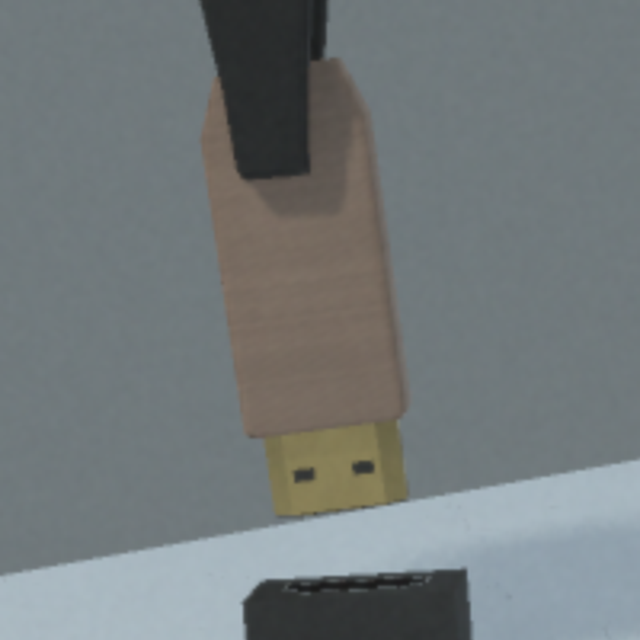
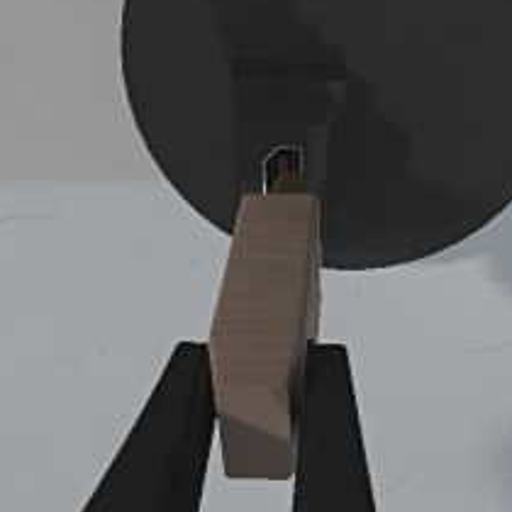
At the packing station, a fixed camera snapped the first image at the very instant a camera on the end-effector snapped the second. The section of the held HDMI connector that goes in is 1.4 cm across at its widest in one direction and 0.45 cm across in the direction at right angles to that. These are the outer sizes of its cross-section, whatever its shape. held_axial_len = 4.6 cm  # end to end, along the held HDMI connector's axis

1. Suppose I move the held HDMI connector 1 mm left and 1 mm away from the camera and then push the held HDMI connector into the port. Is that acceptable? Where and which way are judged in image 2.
No. Swing the held HDMI connector's rear end 3° away from the camera, pivoting on its tip. Turn it 3° clockwise, as seen from its rear end. Then make that move, and slide it straight in.
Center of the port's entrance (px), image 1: (355,585)
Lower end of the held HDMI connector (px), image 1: (341,508)
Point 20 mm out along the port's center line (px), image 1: (339,395)
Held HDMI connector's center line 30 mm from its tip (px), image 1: (300,223)
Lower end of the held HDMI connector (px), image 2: (288,218)
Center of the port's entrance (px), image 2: (282,194)
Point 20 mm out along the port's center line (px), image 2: (270,273)
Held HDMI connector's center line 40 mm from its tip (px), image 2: (260,397)
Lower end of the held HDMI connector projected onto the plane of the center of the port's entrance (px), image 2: (292,188)
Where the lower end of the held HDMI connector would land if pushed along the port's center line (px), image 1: (347,583)
